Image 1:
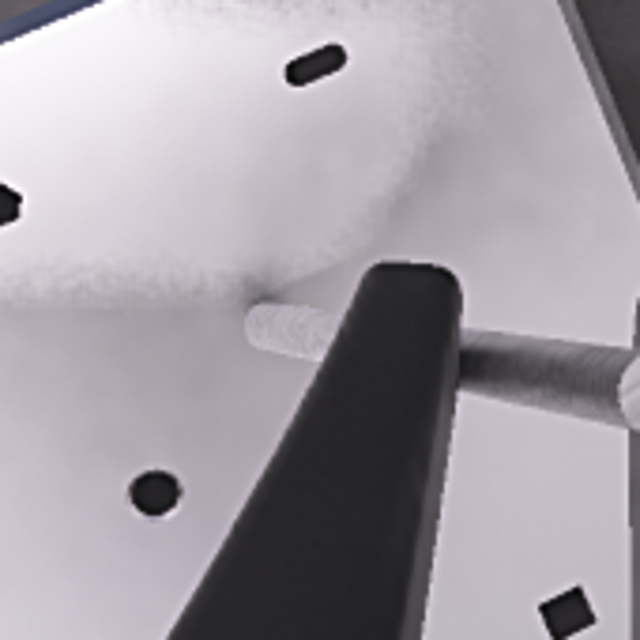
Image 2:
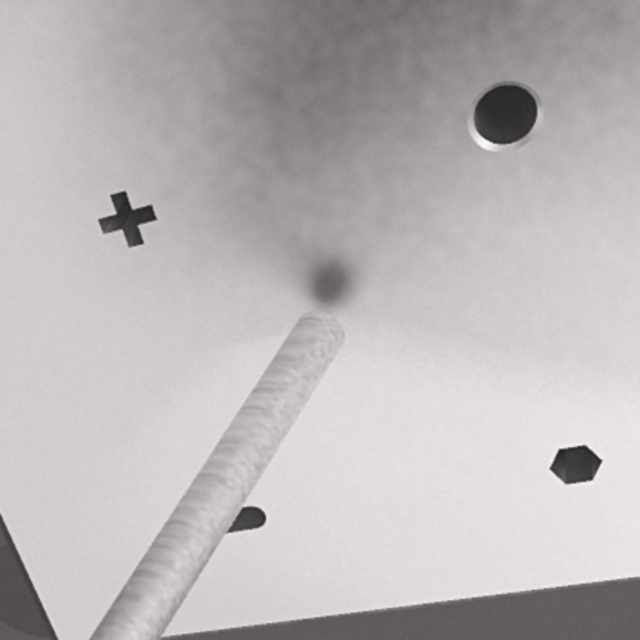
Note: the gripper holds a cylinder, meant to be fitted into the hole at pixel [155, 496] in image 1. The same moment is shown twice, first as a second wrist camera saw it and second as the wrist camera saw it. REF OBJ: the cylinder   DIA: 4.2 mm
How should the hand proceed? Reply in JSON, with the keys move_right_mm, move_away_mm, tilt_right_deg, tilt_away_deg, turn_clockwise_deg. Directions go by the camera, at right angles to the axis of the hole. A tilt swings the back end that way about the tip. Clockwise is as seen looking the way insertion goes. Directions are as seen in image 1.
{"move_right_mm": -10.2, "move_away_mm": 17.5, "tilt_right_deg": -15, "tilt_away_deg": 15, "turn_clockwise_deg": 0}
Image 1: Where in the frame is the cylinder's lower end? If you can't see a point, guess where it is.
[266, 325]
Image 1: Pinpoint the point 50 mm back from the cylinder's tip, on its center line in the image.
[511, 367]
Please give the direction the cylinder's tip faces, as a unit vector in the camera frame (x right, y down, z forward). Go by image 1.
[-0.47, 0.07, 0.88]
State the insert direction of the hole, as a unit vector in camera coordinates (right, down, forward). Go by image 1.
[-0.23, -0.20, 0.95]
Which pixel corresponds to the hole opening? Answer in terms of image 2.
[505, 117]
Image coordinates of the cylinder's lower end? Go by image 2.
[321, 331]
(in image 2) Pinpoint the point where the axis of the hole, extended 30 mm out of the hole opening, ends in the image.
[496, 305]
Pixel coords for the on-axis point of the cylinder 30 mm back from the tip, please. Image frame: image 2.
[150, 598]
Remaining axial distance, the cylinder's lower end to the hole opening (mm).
4.0 mm
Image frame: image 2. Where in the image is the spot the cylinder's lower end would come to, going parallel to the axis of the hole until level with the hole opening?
[326, 308]
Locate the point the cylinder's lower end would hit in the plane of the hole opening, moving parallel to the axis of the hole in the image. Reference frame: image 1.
[264, 311]
